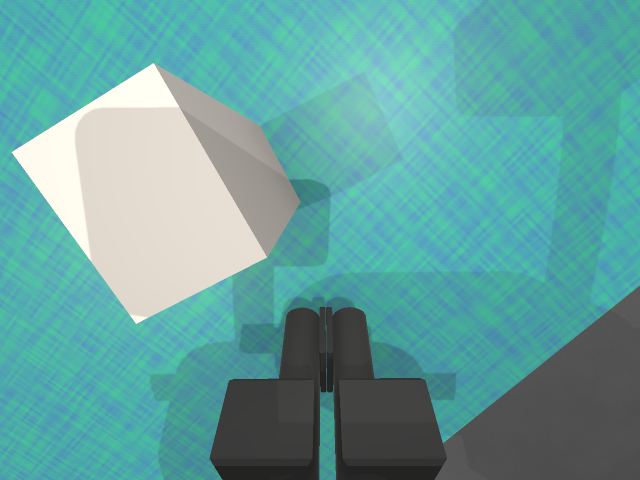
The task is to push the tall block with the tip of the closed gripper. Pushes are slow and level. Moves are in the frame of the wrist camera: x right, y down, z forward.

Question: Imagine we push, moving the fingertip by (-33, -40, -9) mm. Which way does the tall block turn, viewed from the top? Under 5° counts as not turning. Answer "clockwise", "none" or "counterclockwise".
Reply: clockwise

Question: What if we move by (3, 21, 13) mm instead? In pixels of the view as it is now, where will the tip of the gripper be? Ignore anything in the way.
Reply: (331, 370)
